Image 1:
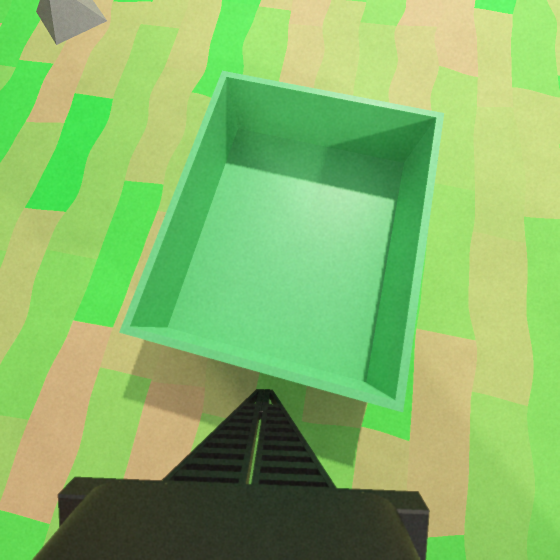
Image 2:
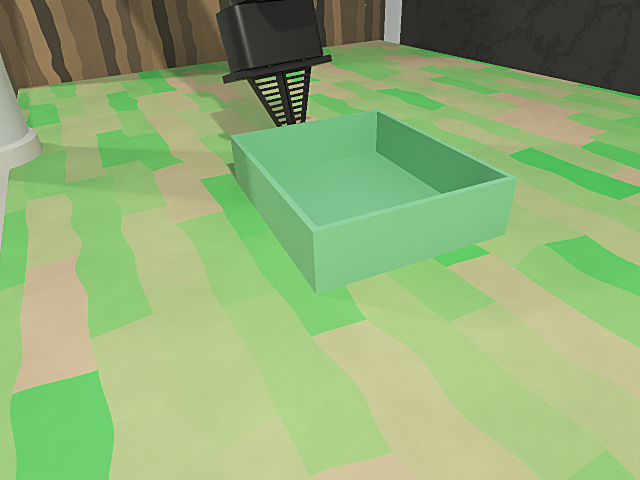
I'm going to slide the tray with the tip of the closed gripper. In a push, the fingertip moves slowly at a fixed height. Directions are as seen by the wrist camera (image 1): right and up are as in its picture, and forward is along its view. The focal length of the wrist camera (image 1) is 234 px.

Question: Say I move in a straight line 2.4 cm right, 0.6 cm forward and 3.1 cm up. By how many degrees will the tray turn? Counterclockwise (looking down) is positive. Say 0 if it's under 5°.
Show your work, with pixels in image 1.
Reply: The push goes from (264, 392) to (306, 335).
In image 1, it goes mostly up.
The center of mass is at (294, 233).
The push's line passes right of the center of mass.
Pushing up, right of the center of mass, turns it counterclockwise.
Answer: 8

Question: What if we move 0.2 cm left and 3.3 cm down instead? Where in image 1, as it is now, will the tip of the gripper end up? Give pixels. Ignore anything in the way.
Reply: (261, 451)

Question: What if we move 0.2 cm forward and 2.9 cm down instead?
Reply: (264, 441)

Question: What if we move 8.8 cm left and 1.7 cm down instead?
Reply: (108, 423)

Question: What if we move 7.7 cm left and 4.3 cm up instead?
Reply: (127, 316)

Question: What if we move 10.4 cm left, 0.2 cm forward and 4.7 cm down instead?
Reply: (81, 473)

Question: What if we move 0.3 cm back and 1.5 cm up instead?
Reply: (264, 368)
